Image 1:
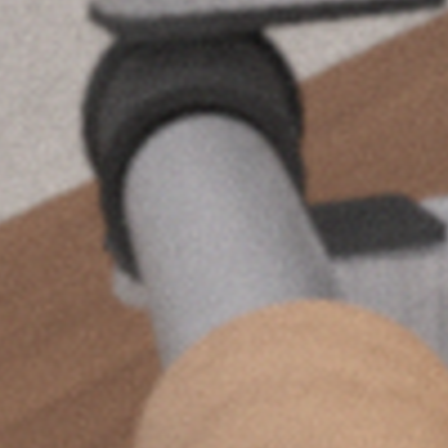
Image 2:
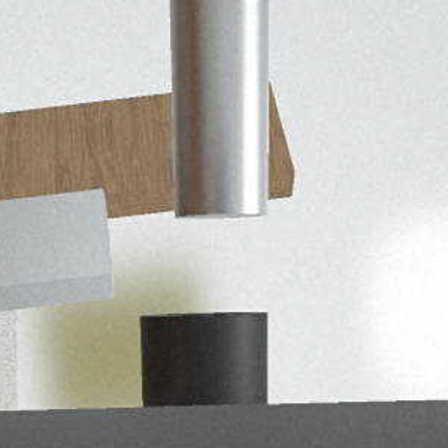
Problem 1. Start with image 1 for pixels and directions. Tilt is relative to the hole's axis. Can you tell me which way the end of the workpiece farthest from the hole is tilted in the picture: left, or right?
Right
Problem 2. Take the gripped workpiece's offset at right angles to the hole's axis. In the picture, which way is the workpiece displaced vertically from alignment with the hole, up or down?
Up
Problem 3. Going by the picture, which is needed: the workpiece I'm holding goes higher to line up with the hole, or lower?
lower
